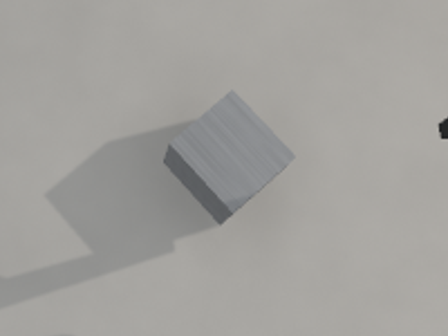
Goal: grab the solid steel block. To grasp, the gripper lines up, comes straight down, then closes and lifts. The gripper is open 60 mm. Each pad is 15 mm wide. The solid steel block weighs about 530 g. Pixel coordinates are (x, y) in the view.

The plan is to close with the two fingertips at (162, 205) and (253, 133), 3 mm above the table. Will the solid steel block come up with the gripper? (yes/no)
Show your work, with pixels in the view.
Way in: clear.
The fingers overlap it by 37 mm from their tips.
Width at the pads: 39 mm
Once gripped, the pads press on it head-on.
Weight: about 530 g
Center of mass: (226, 159), 3 mm horizontally from the middle of where it's gripped
The pads can hold that.
Answer: yes
